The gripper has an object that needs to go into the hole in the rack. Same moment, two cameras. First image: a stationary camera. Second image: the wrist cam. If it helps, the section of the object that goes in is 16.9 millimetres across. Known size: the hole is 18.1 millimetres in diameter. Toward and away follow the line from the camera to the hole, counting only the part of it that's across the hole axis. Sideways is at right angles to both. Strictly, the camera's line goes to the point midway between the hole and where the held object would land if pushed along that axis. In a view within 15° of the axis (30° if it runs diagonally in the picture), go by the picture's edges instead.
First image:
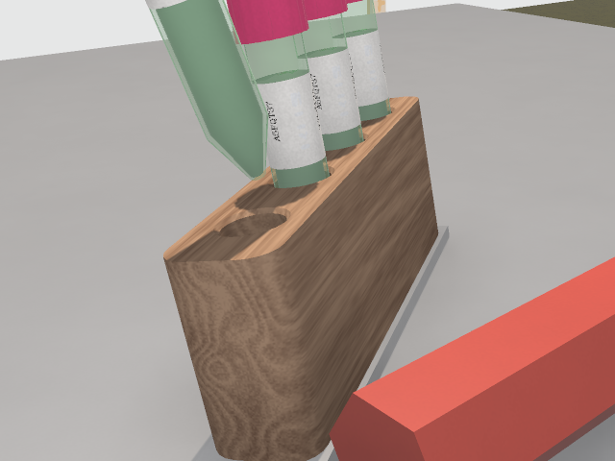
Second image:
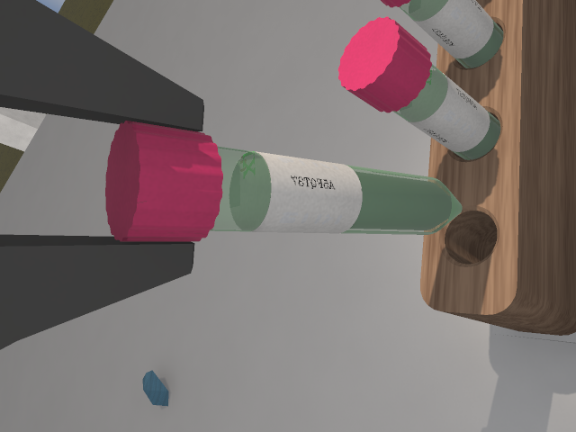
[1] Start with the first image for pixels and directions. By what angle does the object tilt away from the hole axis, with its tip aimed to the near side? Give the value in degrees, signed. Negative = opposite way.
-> -10
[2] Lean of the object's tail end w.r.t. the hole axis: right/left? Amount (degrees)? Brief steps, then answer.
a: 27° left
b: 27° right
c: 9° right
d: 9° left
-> Tip at (257, 176)
30 mm back along its center line: (215, 73)
If it were straight, that would be at (232, 63)
The difference has a component of 19.2 px left
At about 4.05 px/mm, that's 19.2 / 4.05 = 4.7 mm
Its tail end leans asin(4.7 / 30) = 9° that way, so its tip points right
So: d
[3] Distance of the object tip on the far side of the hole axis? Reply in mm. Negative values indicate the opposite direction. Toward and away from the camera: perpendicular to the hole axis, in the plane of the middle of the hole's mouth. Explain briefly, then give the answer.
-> The first image: tip at (257, 176), hole at (252, 221)
The second image: tip at (456, 208), hole at (467, 235)
Let g be the gap along the axis, d the offset away from the first image's camera, and s the offset to the right in the first image
s ≈ 4.1 mm
In the first image it looks 11.3 mm out along the axis: 0.95 g + 0.31 d = 11.3
In the second image it looks -6.2 mm across the axis (down is positive): -0.57 d - 0.82 s = -6.2
Solving: g = 10.3 mm, d = 5.0 mm
So: +5.0
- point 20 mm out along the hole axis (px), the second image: (433, 219)
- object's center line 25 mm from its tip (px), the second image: (404, 204)
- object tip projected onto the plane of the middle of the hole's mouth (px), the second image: (472, 217)
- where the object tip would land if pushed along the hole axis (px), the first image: (266, 212)
